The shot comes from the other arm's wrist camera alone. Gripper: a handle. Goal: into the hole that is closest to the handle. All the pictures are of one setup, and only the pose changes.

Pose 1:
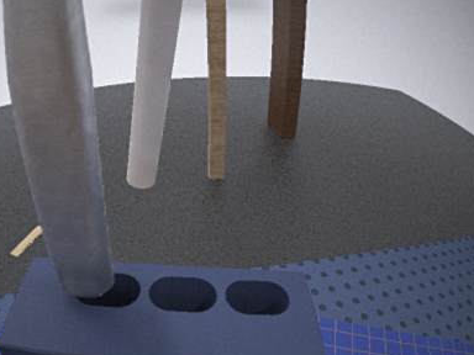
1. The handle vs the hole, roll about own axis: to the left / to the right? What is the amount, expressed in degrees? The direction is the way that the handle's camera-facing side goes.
2.4° right
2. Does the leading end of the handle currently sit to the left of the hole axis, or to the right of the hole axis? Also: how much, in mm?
5 mm left

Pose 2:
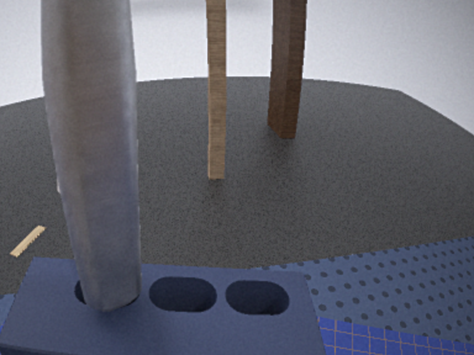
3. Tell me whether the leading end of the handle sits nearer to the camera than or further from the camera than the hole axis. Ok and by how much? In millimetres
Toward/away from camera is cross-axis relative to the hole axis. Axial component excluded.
5 mm nearer
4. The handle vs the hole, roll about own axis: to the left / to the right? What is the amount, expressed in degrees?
32.5° right
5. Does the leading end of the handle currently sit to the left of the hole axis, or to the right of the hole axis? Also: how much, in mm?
2 mm right
